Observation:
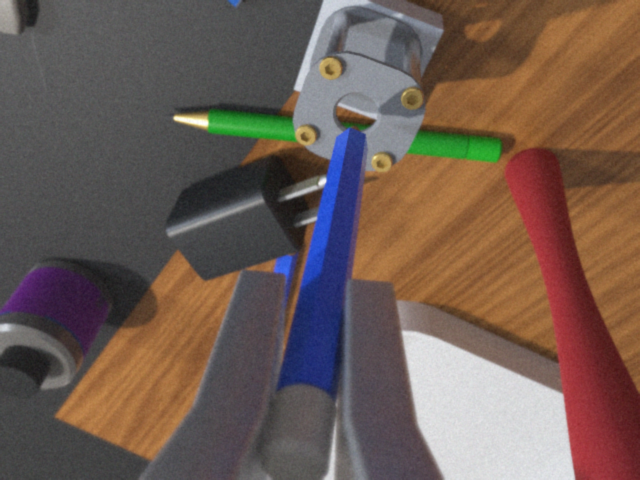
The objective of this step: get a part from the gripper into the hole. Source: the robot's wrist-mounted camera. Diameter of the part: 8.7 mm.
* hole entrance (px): (356,114)
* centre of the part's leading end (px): (355,126)
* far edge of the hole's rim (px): (354,133)
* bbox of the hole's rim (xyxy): [335, 94, 378, 133]
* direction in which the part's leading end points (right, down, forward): [0.12, -0.53, 0.84]
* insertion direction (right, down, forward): [0.11, -0.61, 0.78]
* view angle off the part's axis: 22 degrees
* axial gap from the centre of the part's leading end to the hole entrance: 7 mm
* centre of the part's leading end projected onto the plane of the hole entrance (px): (356,115)
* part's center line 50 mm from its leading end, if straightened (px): (338,242)
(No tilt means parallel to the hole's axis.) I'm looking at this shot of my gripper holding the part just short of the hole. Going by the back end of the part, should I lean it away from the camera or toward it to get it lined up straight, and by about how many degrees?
Away from the camera, 6°
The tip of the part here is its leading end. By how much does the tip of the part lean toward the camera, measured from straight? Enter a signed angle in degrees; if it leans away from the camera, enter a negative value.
-6°
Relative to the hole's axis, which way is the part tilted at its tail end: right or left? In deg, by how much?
left, 1 degree
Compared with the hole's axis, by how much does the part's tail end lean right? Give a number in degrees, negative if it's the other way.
-1
